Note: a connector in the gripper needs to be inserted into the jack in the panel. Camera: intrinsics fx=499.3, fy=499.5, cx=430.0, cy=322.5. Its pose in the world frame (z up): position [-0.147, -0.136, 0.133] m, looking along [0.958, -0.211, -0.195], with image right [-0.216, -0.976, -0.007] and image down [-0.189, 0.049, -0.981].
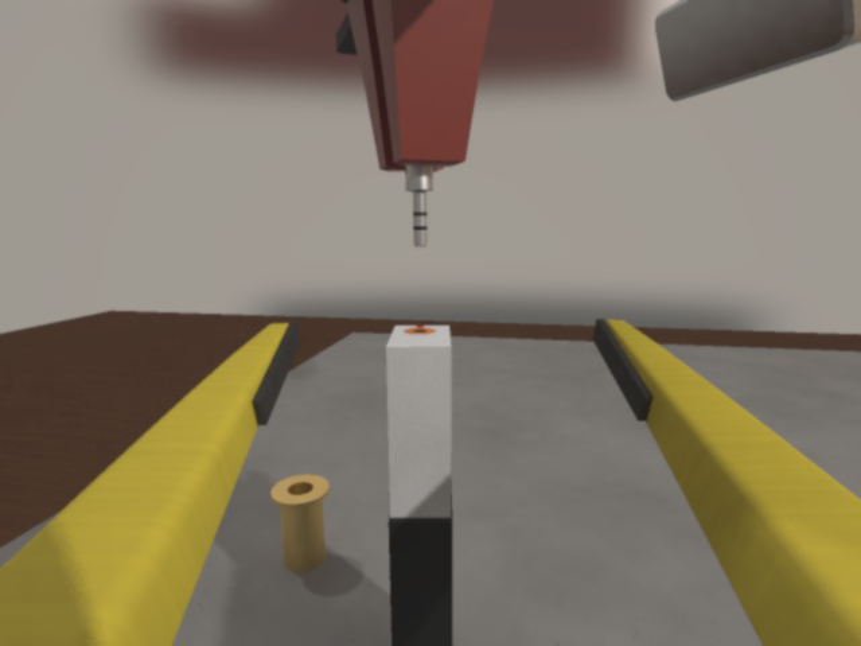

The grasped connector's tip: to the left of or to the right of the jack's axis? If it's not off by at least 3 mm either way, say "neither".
neither
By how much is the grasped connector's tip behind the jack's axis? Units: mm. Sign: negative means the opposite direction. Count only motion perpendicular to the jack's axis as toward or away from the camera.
-0.6
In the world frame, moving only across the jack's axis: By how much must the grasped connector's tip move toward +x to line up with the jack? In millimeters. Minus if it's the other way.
0.7
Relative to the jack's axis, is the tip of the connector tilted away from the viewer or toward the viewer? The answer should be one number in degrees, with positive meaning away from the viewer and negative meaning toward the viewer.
-1
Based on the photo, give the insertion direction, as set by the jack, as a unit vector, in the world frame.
[0.00, 0.00, -1.00]
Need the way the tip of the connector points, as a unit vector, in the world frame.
[-0.02, -0.01, -1.00]
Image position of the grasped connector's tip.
[420, 246]
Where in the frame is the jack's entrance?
[419, 331]
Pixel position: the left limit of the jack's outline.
[412, 331]
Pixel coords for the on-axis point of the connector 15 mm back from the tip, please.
[419, 186]
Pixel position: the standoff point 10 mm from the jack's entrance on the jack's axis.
[419, 293]
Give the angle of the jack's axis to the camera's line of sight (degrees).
78 deg
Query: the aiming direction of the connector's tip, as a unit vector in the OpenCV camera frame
[0.02, 0.98, 0.17]
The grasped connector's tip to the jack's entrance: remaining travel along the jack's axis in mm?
22.3 mm
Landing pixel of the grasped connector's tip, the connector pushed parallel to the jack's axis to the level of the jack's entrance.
[421, 331]
